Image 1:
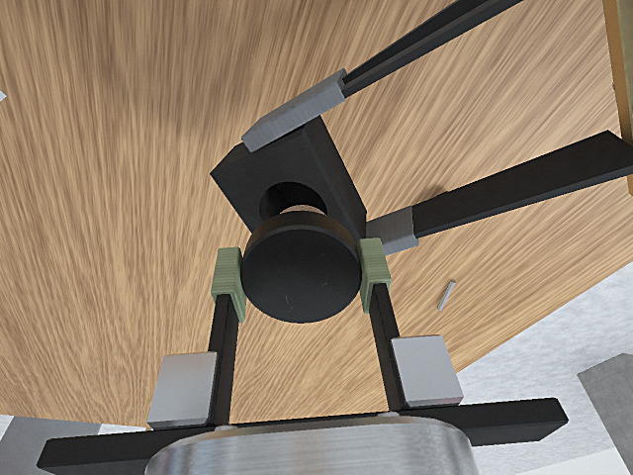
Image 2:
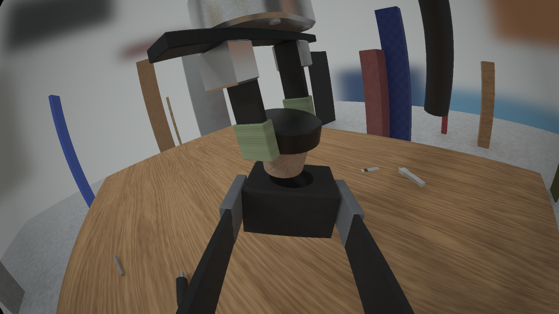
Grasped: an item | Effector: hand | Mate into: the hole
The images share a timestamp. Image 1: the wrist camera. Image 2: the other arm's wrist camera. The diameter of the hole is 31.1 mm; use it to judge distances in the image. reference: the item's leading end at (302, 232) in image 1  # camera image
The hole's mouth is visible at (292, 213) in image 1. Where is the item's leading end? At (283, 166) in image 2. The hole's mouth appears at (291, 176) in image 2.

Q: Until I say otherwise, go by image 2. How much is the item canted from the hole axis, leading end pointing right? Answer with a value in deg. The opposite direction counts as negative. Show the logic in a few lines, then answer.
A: Leading end at (283, 166)
30 mm back along its center line: (285, 124)
If it were straight, that would be at (286, 121)
The difference has a component of 0.2 px left
At about 1.66 px/mm, that's 0.2 / 1.66 = 0.1 mm
Its rear end leans asin(0.1 / 30) = 0° that way
Answer: 0
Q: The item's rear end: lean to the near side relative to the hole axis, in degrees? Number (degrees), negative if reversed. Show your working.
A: If it were straight, the item would be seen about 66° from end-on
It's seen about 56° from end-on
Its rear end leans 66 - 56 = 10° to the near side, so its leading end points to the far side
Answer: 10
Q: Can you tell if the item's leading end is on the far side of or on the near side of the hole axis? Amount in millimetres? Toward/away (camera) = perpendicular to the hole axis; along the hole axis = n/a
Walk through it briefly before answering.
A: Image 2: leading end at (283, 166), hole at (291, 176)
Image 1: leading end at (302, 232), hole at (292, 213)
Let g be the gap along the axis, d the offset away from image 2's camera, and s the offset to the right in image 2
s ≈ -5.9 mm
In image 2 it looks 6.5 mm out along the axis: 0.89 g + 0.45 d + 0.01 s = 6.5
In image 1 it looks 6.7 mm across the axis (right is positive): -0.67 d - 0.74 s = 6.7
Solving: g = 9.1 mm, d = -3.5 mm
Answer: Near side, 3.5 mm
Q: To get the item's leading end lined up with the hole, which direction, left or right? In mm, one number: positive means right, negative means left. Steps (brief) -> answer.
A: Leading end at (283, 166), hole at (291, 176)
Gap along the axis ≈ 9.1 mm
Pushed straight in, it lands at (282, 178)
Its miss has a component of 8.6 px left
Scale that way ≈ 1.45 px/mm
Offset = 8.6 / 1.45 = 5.9 mm
Answer: 5.9
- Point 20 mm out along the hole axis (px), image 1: (283, 239)
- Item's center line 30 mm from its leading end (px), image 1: (301, 274)
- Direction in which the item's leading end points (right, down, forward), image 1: [-0.02, -0.51, 0.86]
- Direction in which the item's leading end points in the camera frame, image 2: [-0.04, 0.85, 0.52]
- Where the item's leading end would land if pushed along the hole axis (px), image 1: (305, 221)
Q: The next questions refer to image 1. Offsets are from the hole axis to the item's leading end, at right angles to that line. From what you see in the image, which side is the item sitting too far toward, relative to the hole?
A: The right
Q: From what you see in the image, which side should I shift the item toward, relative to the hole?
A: The left
